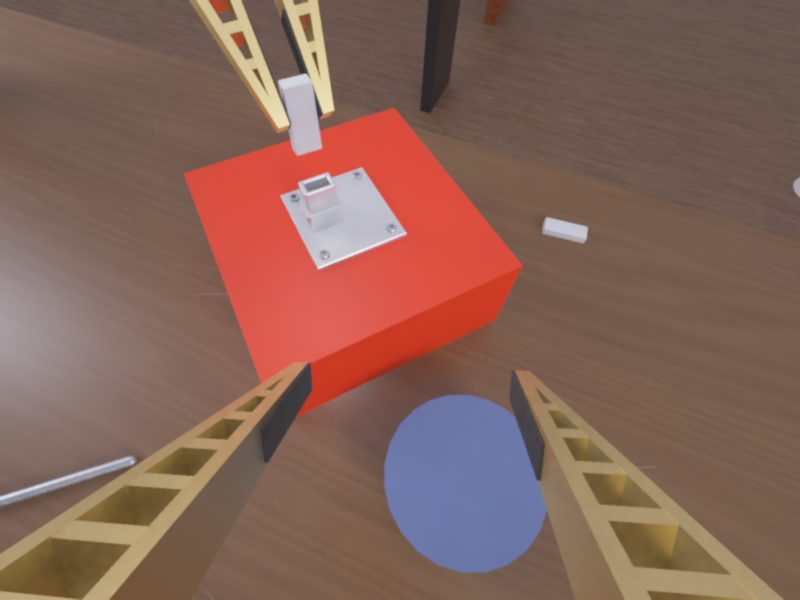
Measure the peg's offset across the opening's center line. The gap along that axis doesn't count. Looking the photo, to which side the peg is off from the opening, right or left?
Left
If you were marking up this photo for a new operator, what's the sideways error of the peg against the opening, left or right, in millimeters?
Left, 0.9 mm
